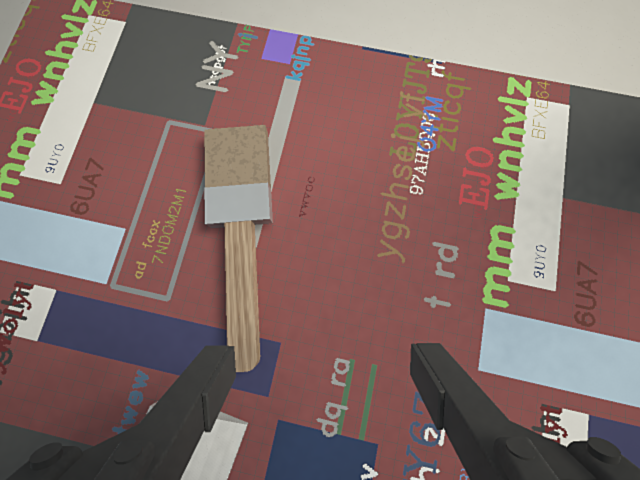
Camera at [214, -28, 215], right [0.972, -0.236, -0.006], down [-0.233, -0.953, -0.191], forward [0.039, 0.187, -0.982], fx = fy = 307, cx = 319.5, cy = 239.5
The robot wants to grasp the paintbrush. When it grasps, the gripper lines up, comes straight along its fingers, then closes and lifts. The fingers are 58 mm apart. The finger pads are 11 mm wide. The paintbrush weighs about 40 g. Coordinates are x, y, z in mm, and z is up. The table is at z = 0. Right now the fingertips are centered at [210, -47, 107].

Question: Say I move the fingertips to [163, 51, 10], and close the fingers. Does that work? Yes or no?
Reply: No

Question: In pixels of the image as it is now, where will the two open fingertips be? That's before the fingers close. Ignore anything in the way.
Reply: [181, 205] and [264, 204]
